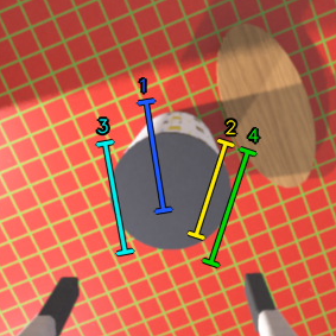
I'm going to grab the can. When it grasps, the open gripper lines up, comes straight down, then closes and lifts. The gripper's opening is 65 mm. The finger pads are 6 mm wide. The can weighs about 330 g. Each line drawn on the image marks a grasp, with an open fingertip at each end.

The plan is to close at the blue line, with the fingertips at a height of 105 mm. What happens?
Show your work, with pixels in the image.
Open fingertips: (146, 101) and (163, 210)
Way in: a finger hits the can at (155, 223).
Answer: A finger hits the can on the way in.
